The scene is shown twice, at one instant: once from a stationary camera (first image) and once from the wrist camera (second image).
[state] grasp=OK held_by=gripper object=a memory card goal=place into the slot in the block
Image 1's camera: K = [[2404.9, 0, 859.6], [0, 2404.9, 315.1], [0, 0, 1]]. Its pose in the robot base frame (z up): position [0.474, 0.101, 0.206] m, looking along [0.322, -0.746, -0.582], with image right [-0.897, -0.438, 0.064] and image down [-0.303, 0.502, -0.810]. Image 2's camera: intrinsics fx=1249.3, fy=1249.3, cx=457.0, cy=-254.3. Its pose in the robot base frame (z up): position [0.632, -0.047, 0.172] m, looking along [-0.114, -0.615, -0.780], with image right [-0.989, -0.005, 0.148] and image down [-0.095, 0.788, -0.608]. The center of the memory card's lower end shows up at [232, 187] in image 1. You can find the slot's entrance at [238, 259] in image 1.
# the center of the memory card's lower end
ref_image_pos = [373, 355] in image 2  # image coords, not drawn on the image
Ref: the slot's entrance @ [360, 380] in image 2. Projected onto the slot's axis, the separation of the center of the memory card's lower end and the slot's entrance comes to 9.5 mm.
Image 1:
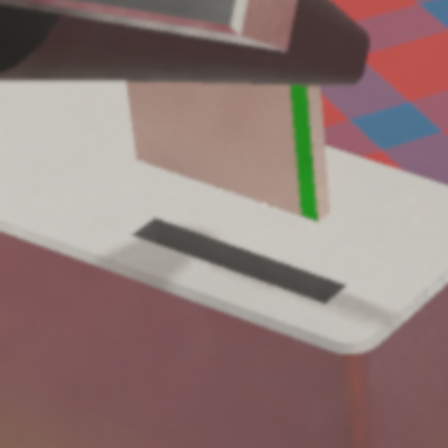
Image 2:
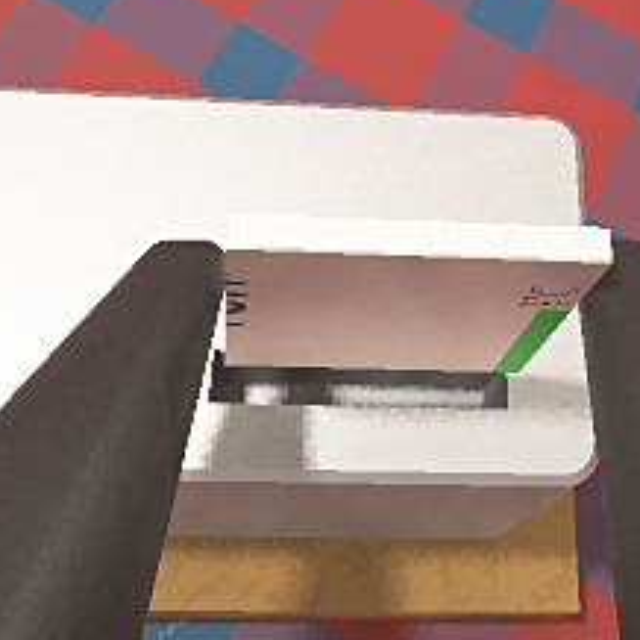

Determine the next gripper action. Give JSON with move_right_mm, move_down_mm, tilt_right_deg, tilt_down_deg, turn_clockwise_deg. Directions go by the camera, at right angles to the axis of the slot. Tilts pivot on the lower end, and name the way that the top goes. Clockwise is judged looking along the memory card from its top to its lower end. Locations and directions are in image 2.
{"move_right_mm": -0.2, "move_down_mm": 0.0, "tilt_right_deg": 0, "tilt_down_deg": 0, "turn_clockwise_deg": 0}
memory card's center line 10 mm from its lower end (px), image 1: [223, 108]
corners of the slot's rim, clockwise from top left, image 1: [130, 235], [155, 217], [347, 285], [325, 304]
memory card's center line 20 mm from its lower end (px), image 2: [401, 289]
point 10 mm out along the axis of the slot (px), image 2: [371, 354]
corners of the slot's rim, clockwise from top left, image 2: [213, 349], [506, 358], [508, 410], [207, 403]
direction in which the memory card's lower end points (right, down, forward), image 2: [-0.15, 0.61, 0.78]
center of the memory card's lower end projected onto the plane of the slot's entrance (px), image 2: [363, 380]
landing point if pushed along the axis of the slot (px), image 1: [239, 260]
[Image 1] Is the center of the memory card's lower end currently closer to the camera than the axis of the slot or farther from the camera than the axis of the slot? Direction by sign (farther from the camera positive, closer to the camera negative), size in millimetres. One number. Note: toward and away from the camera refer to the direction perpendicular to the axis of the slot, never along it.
0
